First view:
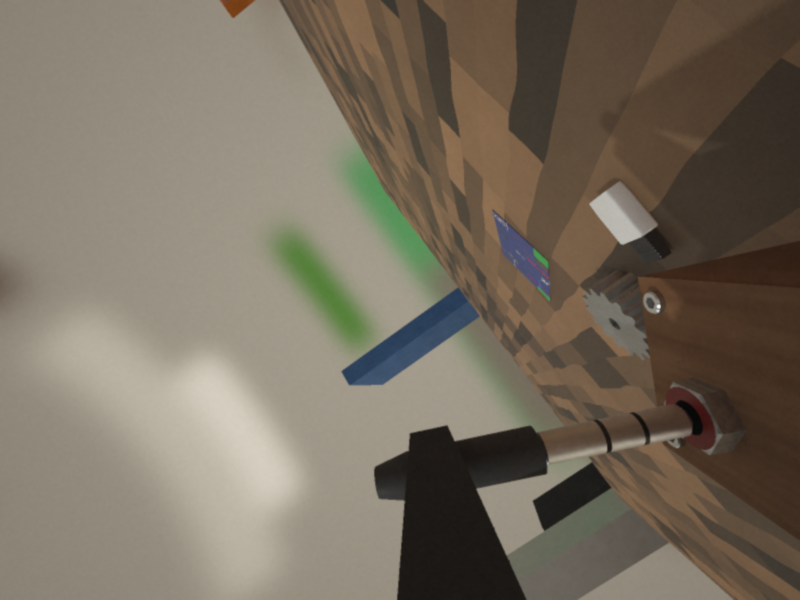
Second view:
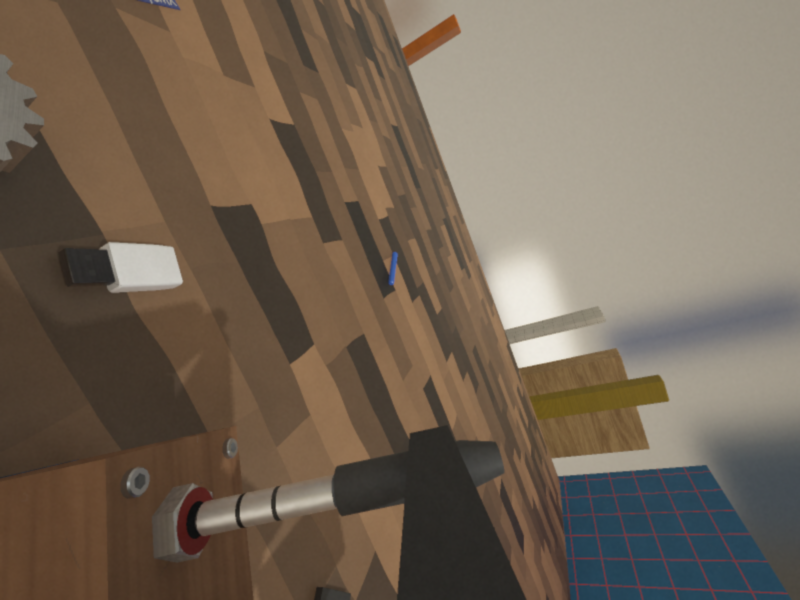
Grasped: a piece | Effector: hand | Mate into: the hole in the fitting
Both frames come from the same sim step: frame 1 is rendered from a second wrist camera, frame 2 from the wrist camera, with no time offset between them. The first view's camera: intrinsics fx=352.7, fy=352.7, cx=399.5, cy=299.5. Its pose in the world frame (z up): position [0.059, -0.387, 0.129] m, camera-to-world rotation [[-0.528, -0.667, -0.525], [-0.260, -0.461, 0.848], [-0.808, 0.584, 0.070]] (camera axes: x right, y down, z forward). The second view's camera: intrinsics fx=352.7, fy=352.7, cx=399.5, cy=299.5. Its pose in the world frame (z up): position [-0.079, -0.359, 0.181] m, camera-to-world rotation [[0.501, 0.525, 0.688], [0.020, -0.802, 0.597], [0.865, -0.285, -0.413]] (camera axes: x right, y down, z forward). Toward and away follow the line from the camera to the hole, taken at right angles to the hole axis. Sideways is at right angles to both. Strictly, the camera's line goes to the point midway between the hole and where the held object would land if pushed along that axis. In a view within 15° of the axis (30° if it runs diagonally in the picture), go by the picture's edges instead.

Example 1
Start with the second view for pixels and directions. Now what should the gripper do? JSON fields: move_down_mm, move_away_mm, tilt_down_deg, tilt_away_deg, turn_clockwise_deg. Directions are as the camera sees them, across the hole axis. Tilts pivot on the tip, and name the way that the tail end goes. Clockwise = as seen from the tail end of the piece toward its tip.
{"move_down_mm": -0.1, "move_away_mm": 0.0, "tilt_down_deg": 0, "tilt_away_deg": 0, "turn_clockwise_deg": 0}
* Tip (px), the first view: (683, 419)
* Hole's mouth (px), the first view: (688, 417)
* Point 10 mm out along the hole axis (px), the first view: (639, 427)
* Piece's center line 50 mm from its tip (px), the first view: (441, 469)
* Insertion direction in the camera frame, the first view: [0.98, -0.22, -0.03]
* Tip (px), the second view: (201, 519)
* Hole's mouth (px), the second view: (197, 519)
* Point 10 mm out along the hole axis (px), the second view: (242, 509)
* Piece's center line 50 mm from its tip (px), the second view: (434, 470)
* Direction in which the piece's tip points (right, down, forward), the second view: [-0.98, 0.22, 0.03]
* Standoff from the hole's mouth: 1.1 mm
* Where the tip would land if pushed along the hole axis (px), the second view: (196, 520)
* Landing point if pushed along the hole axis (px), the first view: (689, 417)
